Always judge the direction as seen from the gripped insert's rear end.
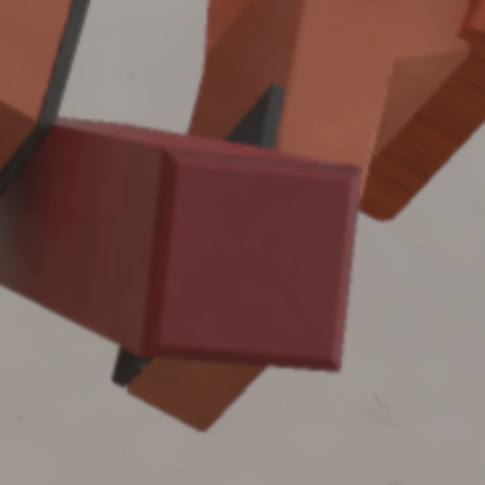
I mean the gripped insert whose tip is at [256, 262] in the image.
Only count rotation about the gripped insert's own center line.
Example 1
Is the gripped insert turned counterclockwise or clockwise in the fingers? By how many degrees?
22.9° clockwise
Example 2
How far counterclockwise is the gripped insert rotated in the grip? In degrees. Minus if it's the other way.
-22.9
